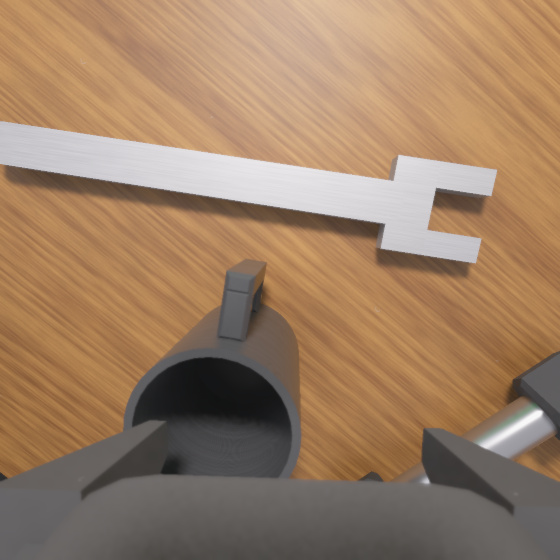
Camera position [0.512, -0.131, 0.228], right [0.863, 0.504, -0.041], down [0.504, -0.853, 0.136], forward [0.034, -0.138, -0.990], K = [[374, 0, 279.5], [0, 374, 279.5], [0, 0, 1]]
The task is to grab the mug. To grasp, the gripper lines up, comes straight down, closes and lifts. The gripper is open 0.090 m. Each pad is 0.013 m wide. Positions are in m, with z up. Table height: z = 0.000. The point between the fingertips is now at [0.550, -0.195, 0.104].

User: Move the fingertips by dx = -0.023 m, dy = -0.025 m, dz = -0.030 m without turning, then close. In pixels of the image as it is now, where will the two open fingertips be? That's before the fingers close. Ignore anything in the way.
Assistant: [118, 420] and [321, 425]

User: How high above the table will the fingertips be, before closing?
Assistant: 0.075 m

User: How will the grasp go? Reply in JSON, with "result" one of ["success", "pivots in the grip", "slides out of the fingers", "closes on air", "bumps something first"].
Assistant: {"result": "success"}
